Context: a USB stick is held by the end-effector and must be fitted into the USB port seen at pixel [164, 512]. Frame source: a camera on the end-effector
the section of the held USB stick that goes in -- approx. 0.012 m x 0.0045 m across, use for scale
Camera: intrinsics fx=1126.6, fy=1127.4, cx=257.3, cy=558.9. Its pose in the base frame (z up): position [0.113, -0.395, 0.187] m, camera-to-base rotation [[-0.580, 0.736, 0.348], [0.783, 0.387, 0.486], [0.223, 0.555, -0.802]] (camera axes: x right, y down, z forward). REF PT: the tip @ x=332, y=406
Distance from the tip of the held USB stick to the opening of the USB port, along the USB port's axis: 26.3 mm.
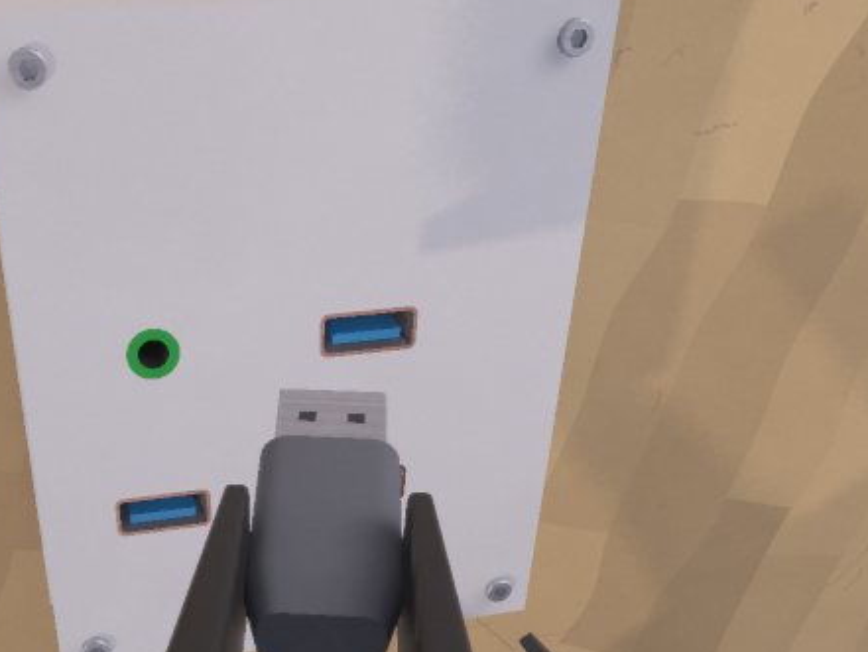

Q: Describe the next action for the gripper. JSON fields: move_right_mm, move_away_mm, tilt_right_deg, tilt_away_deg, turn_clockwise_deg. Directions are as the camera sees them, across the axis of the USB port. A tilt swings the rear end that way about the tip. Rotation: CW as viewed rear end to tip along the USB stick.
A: {"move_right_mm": -25.0, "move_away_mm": 21.1, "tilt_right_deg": 18, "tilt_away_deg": 0, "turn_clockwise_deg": 0}
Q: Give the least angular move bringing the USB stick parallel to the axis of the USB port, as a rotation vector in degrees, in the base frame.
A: [-10, -15, 0]
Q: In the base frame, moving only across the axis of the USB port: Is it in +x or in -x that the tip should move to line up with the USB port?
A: +x
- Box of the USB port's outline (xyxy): [118, 492, 207, 533]
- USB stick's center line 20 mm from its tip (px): x=327, y=515
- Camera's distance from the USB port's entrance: 16.3 cm
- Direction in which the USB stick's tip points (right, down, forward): [0.08, -0.65, 0.76]
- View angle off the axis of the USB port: 33°
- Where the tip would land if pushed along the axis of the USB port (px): x=277, y=317
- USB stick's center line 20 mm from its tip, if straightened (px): x=387, y=495
